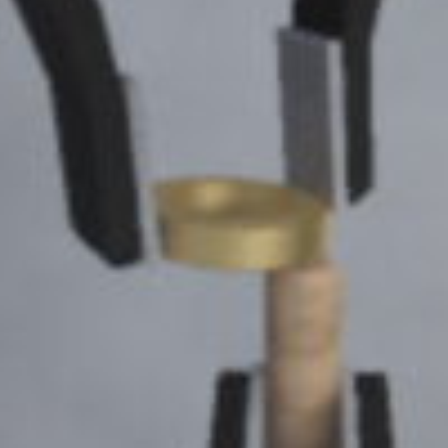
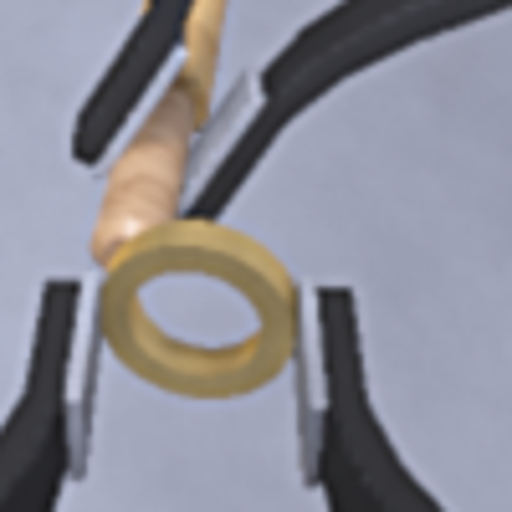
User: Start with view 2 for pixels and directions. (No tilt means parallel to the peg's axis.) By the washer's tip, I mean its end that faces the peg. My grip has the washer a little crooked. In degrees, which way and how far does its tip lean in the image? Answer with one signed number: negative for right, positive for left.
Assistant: -5°
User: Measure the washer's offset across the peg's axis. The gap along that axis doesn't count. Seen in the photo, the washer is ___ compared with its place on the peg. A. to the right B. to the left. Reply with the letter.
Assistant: A
